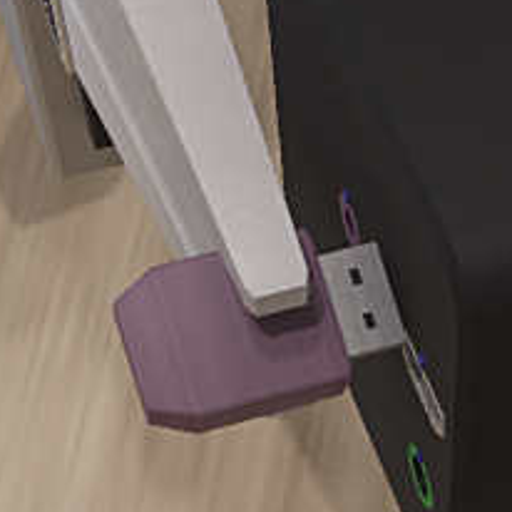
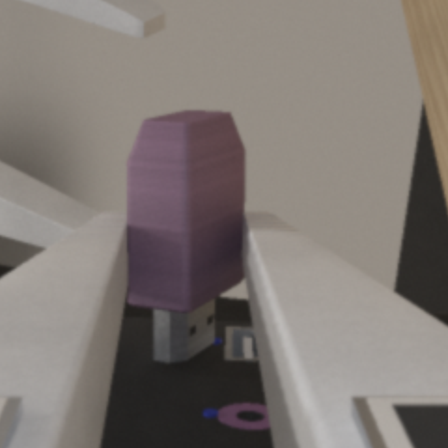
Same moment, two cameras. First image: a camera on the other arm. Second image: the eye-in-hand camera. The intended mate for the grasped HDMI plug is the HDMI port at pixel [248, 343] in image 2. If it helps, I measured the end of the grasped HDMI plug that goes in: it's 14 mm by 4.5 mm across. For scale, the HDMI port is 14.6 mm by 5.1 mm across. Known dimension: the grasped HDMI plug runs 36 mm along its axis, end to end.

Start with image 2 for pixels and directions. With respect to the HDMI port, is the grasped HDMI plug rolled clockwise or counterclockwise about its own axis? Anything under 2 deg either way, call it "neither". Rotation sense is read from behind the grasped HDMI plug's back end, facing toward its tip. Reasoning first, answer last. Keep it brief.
Across its tip, its midline runs from (175, 347) to (201, 352)
Matched to the HDMI port, that would run from (173, 349) to (202, 350)
So it's rolled about 24° clockwise
Answer: clockwise
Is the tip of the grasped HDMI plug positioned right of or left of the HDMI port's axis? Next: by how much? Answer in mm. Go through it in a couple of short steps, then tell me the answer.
Tip at (188, 349), HDMI port at (248, 343)
Gap along the axis ≈ 1.5 mm
Pushed straight in, it lands at (187, 359)
Its miss has a component of 59.8 px left
Scale that way ≈ 6.33 px/mm
Offset = 59.8 / 6.33 = 9.4 mm
Answer: left, 9.4 mm
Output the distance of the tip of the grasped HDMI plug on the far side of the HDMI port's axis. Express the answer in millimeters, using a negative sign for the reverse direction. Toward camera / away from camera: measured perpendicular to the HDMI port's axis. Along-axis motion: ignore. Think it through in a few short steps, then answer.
Image 2: tip at (188, 349), HDMI port at (248, 343)
Image 1: tip at (390, 295), HDMI port at (422, 385)
Let g be the gap along the axis, d the offset away from image 2's camera, and s the offset to the right in image 2
s ≈ -9.4 mm
In image 2 it looks -1.4 mm out along the axis: 0.95 g + 0.31 d + 0.01 s = -1.4
In image 1 it looks -12.7 mm across the axis (down is positive): 0.82 d + 0.57 s = -12.7
Solving: g = 1.5 mm, d = -9.0 mm
Answer: -9.0
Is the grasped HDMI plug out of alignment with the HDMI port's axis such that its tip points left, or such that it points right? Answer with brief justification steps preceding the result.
Tip at (188, 349)
30 mm back along its center line: (188, 157)
If it were straight, that would be at (193, 157)
The difference has a component of 5.7 px left
At about 6.69 px/mm, that's 5.7 / 6.69 = 0.9 mm
Its back end leans asin(0.9 / 30) = 2° that way, so its tip points right
Answer: right
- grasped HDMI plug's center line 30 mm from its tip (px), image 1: (176, 352)
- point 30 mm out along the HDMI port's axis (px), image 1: (215, 446)
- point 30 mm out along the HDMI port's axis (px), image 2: (255, 160)
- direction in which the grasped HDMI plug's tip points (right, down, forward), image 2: [0.00, 0.99, 0.17]
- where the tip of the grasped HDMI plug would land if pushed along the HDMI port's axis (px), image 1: (400, 292)
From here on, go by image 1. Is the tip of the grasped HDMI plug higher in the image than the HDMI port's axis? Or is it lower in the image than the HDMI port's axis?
higher
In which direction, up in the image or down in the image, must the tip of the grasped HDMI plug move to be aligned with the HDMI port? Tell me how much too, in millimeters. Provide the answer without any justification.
down, 12.8 mm
